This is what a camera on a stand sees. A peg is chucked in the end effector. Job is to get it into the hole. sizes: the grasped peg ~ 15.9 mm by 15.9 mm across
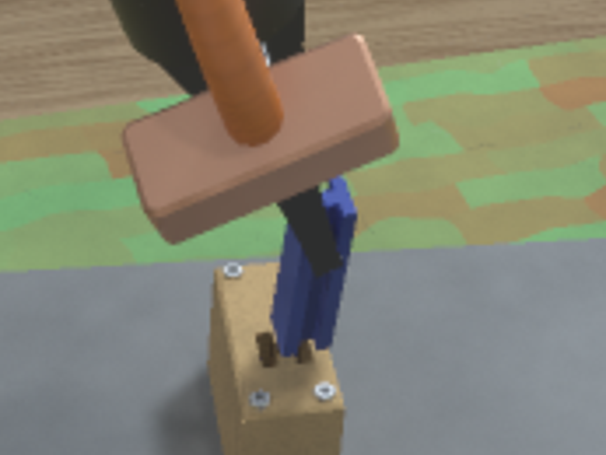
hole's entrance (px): (284, 347)
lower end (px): (300, 334)
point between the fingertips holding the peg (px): (318, 236)
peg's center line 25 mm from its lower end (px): (310, 280)
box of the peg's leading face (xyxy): [273, 312, 327, 356]
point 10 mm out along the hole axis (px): (286, 321)
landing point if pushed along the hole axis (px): (298, 350)
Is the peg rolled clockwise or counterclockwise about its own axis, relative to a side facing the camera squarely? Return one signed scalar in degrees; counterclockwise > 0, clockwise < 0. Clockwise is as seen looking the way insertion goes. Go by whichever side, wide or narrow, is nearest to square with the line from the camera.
23
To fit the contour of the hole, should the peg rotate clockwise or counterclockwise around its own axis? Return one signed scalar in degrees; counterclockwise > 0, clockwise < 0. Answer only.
-6
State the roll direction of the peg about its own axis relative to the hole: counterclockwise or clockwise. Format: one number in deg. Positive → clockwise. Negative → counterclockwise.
-6
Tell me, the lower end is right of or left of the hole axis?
right
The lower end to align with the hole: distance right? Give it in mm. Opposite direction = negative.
-4.7
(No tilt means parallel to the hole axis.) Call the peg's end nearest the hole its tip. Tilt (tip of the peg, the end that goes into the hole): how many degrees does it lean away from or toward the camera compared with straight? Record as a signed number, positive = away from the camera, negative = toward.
12°
